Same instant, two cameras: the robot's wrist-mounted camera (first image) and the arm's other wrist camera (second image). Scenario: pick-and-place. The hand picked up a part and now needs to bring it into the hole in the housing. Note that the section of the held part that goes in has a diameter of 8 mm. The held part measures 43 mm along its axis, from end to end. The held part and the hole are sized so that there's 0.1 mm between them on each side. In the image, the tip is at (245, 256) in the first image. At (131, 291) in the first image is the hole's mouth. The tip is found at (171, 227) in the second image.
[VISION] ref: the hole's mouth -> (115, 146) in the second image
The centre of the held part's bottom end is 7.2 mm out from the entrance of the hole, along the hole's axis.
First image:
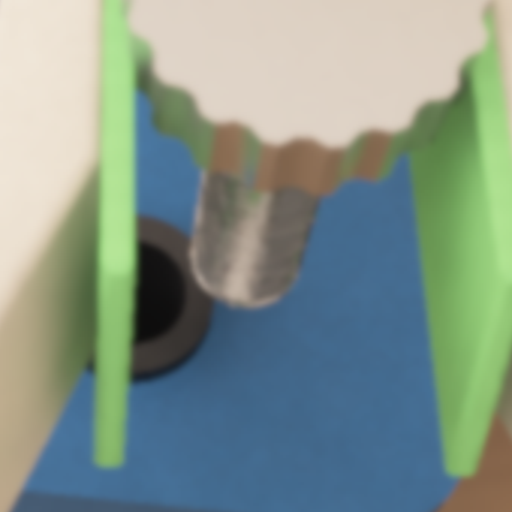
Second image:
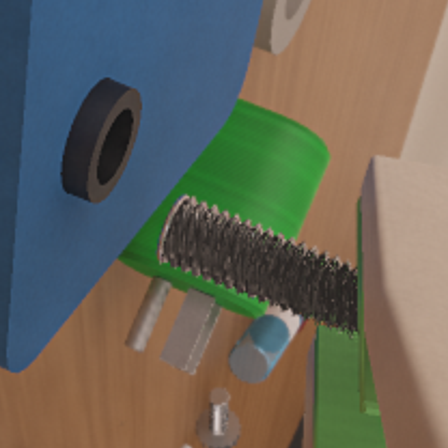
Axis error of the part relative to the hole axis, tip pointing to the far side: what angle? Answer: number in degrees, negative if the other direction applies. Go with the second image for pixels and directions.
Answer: 0.5
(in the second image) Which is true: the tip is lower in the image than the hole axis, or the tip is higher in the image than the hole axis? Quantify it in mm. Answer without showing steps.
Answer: 6 mm lower
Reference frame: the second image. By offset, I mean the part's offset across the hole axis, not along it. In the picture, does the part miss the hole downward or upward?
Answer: It misses downward in the picture.
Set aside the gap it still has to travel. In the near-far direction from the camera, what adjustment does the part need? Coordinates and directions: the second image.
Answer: Move it nearer the camera.
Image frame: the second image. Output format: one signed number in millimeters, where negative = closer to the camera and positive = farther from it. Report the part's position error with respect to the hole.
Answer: 6
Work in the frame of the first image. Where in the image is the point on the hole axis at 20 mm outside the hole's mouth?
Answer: (141, 191)
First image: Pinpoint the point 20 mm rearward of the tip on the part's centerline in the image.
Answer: (269, 147)
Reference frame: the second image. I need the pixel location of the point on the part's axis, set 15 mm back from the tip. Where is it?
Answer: (300, 279)
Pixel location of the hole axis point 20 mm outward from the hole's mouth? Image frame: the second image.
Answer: (295, 218)
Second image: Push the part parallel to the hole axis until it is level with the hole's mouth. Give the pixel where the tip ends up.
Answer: (110, 203)
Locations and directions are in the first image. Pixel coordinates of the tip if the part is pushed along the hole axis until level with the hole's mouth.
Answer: (237, 290)
